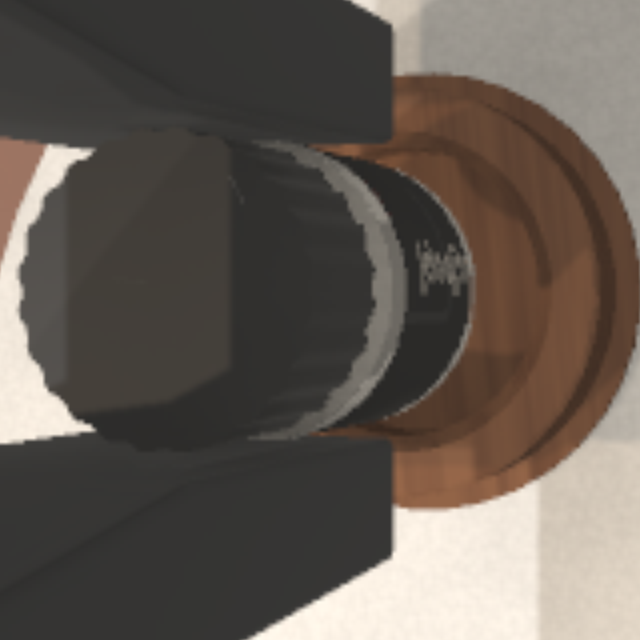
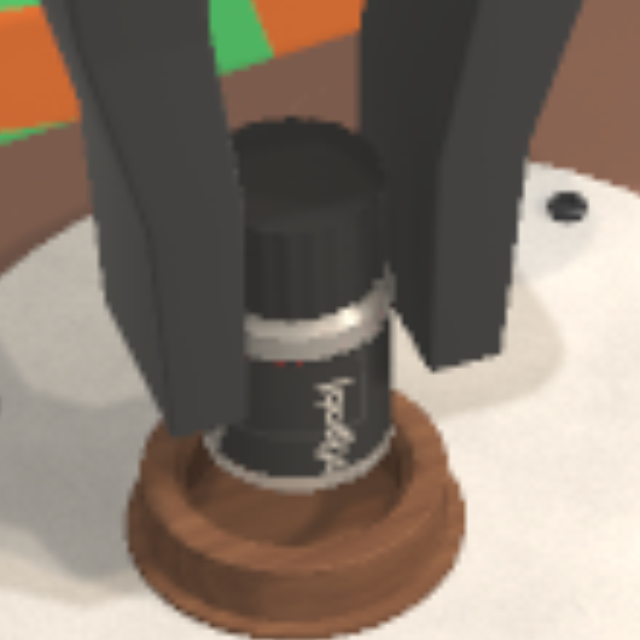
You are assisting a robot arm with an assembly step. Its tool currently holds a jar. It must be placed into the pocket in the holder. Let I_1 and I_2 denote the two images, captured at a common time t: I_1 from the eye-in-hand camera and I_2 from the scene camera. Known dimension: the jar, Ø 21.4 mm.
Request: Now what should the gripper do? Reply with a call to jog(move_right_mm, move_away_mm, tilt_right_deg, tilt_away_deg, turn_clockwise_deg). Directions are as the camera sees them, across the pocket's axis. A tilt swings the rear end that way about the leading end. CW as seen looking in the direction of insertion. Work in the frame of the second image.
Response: jog(-0.6, 1.5, 0, 0, 0)
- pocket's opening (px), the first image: (393, 291)
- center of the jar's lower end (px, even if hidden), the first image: (356, 292)
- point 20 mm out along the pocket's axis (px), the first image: (312, 291)
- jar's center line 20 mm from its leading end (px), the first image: (267, 291)
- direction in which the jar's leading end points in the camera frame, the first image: [0.35, 0.00, 0.94]
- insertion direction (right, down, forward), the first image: [0.35, 0.00, 0.94]
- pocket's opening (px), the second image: (293, 463)
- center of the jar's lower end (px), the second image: (298, 439)
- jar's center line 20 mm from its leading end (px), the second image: (294, 303)
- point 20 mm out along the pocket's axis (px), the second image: (290, 329)
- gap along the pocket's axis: 0.50 cm
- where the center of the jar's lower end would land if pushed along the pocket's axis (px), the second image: (299, 472)
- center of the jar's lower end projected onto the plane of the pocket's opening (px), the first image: (375, 291)
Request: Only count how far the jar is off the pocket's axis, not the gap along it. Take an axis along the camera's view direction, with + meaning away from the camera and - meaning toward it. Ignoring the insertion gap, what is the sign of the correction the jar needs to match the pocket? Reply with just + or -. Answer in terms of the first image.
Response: -
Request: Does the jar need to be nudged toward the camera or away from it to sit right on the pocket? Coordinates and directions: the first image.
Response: Toward it
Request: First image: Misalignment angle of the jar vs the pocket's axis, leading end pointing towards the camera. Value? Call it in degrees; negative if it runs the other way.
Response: 0
